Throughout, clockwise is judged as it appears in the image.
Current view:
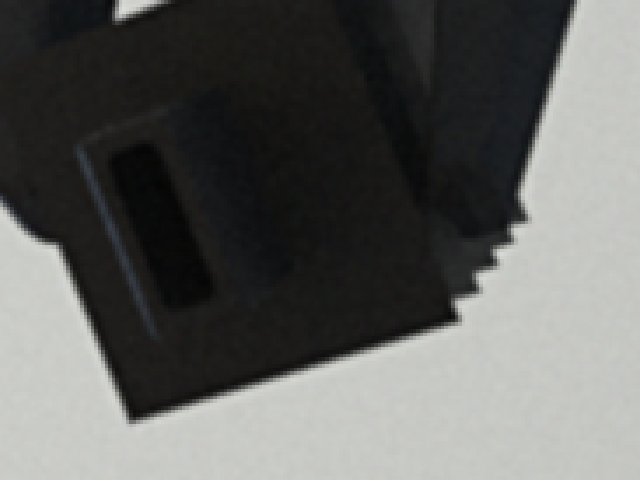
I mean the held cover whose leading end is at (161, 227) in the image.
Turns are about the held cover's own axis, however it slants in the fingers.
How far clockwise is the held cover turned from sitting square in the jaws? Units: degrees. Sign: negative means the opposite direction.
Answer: -18
